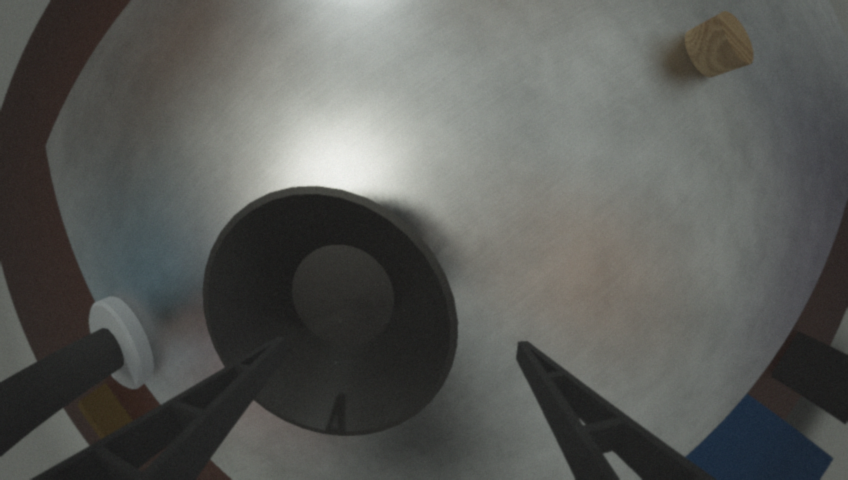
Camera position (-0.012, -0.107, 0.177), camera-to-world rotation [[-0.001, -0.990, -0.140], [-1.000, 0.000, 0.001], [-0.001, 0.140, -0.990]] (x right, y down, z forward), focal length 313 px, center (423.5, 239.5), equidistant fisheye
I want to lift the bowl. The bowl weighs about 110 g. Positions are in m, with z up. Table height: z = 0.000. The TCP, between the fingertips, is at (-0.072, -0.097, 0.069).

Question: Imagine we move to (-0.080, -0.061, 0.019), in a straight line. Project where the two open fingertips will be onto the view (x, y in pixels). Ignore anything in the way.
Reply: (268, 315) and (425, 322)

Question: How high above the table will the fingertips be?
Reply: 0.019 m

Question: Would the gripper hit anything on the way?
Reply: Yes

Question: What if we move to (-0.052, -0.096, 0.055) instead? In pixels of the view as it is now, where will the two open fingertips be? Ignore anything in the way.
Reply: (291, 291) and (508, 293)

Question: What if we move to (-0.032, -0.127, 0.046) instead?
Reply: (363, 242) and (570, 242)
